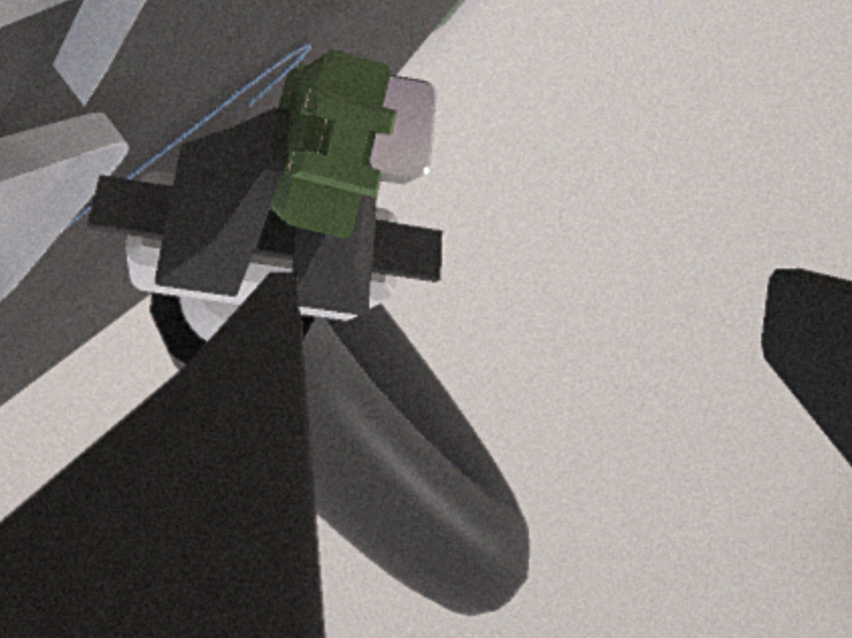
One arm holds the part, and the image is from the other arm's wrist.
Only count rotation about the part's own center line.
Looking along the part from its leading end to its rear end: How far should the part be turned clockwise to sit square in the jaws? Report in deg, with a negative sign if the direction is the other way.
-5
